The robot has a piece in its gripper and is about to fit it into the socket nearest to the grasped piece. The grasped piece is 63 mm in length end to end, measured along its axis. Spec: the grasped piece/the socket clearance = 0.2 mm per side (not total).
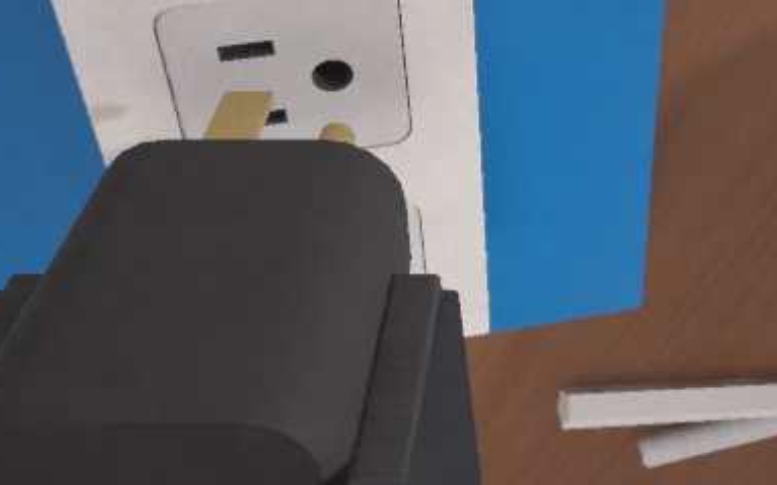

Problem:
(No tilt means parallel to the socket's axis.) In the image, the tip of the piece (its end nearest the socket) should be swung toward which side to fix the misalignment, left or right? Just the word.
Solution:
left
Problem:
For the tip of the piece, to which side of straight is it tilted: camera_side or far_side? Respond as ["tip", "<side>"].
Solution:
["tip", "far_side"]
